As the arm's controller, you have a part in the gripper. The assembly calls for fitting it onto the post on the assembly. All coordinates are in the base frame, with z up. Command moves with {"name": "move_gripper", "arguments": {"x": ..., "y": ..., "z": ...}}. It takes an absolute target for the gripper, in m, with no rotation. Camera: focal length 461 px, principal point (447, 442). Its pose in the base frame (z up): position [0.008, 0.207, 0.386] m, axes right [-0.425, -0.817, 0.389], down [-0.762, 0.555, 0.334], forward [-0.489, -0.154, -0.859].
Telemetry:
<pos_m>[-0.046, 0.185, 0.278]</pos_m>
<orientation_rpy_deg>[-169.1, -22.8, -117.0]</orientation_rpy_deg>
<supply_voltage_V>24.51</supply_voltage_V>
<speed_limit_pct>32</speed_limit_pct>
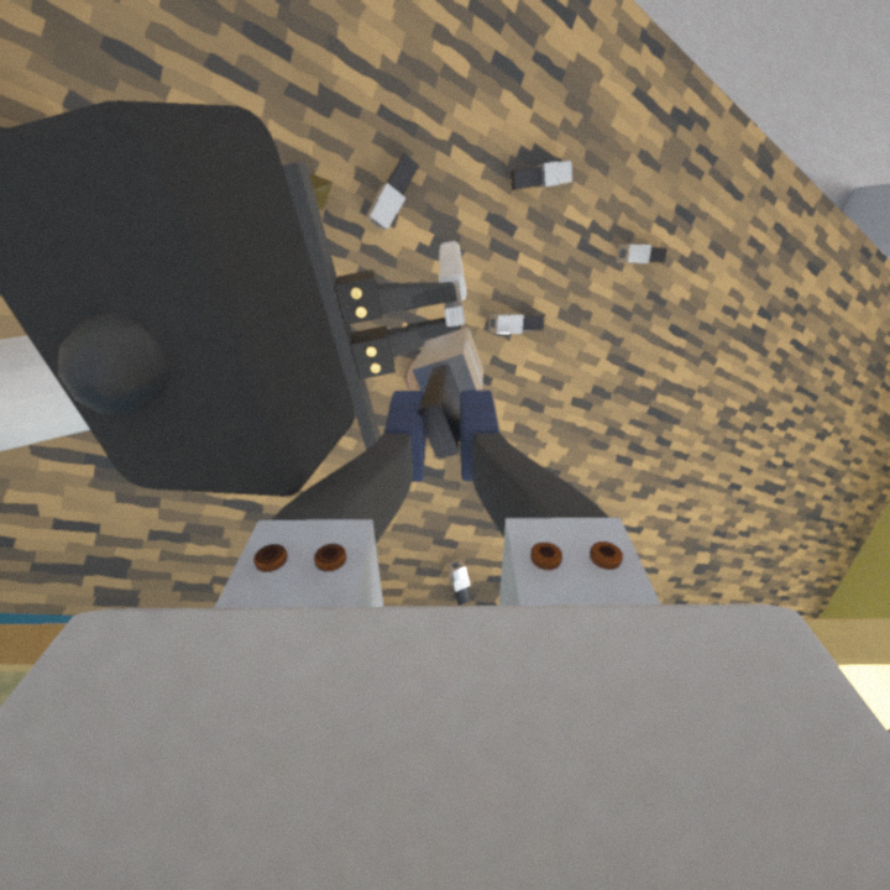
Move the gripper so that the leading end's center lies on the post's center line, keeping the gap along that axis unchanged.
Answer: {"name": "move_gripper", "arguments": {"x": -0.049, "y": 0.185, "z": 0.278}}
